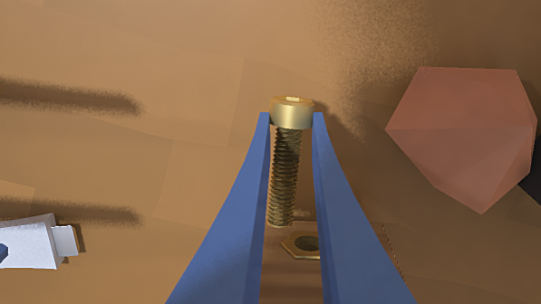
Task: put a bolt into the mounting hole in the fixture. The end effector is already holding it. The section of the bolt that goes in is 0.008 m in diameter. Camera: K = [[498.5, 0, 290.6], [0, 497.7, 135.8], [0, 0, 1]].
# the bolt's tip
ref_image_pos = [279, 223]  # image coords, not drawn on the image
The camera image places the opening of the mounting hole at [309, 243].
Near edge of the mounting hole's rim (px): [309, 251]
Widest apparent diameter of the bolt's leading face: 26 px
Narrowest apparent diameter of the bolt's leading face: 11 px
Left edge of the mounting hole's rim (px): [294, 242]
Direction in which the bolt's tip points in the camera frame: [-0.10, 0.97, 0.24]
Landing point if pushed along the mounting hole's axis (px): [278, 245]
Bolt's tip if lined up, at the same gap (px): [310, 221]
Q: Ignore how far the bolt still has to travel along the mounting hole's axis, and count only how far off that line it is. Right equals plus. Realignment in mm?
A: 9.2 mm
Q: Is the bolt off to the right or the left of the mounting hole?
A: It's off to the left.
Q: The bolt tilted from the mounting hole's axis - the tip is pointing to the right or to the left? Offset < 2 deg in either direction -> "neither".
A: Left
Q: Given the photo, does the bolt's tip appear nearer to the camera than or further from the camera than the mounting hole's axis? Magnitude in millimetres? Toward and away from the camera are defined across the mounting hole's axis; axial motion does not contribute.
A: Nearer, 2.2 mm
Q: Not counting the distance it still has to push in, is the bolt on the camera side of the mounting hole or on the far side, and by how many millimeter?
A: On the camera side, 2.2 mm.
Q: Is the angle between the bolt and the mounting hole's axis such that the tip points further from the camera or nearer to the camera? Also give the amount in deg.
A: Nearer, 4.4 deg
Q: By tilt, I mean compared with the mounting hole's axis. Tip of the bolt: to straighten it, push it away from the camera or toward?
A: Away
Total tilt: 5.2 deg
